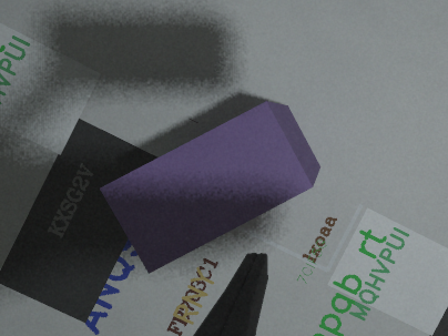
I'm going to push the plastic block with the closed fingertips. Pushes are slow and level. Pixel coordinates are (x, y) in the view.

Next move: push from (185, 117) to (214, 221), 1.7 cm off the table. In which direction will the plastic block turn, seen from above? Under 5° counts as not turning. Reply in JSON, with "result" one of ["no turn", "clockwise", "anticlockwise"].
{"result": "anticlockwise"}
